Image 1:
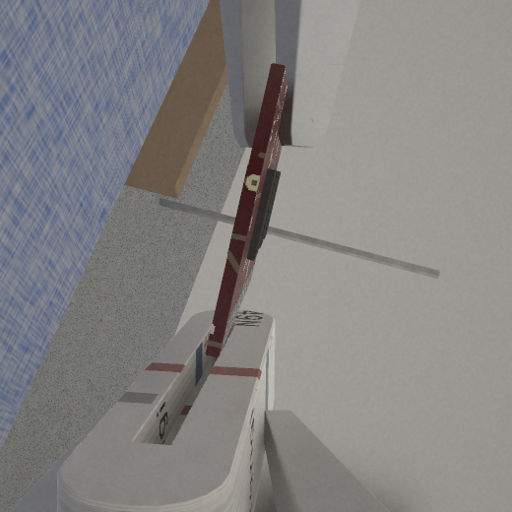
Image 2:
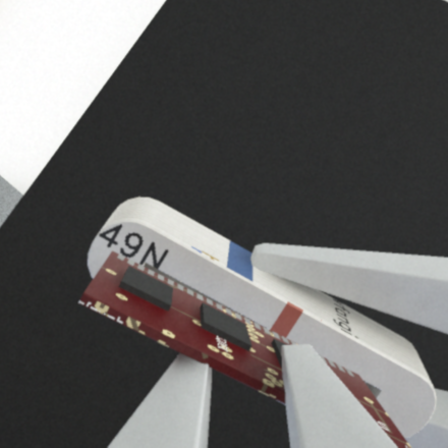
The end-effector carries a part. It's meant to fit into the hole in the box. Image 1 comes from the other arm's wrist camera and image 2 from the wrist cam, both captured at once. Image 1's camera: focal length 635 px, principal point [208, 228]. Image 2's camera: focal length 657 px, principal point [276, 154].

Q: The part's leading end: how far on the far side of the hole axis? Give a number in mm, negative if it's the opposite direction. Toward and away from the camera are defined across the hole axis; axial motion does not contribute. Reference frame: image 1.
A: 7.1
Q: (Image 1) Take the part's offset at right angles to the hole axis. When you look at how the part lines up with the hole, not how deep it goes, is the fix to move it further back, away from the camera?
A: No
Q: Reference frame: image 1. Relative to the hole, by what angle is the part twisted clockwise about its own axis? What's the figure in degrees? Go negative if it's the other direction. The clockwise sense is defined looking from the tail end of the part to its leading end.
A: -2
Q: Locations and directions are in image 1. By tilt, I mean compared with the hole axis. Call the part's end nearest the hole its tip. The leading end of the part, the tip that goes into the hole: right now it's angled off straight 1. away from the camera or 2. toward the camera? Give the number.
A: 1
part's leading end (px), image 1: [233, 308]
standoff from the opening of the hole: 6.6 mm
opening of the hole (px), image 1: [199, 364]
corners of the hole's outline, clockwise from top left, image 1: [215, 320], [236, 321], [170, 444], [132, 441]
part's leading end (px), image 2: [237, 317]
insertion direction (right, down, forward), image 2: [-0.03, -0.21, 0.98]
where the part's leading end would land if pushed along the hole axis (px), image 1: [233, 350]
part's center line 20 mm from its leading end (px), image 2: [246, 352]
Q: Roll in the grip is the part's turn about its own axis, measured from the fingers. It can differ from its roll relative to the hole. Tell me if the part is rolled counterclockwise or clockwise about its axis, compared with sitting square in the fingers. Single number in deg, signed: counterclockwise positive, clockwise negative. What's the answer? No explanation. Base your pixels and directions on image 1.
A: -30
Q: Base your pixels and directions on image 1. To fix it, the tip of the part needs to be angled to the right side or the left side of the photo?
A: It needs to be angled to the right side.
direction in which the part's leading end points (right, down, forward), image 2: [-0.13, -0.03, 0.99]
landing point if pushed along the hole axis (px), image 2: [238, 302]
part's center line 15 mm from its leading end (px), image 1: [255, 214]
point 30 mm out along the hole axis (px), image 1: [201, 154]
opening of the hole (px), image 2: [261, 336]
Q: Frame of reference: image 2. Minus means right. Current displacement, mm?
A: 4.9 mm
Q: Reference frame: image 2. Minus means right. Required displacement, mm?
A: -4.9 mm
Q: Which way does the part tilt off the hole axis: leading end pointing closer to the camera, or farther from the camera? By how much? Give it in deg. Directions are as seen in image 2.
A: 11° farther
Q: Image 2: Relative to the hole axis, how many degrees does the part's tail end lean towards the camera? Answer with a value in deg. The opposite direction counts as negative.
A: 11
